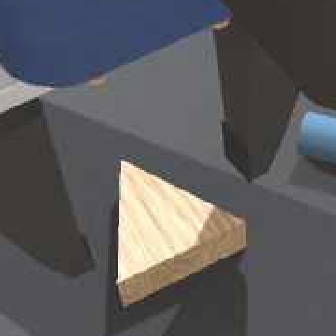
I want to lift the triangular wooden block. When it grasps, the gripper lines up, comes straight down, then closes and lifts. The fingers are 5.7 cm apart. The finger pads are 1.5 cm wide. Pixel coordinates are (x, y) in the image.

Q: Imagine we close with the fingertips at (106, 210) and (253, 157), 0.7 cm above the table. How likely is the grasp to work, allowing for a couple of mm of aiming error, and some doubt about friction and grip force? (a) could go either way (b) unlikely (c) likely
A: a
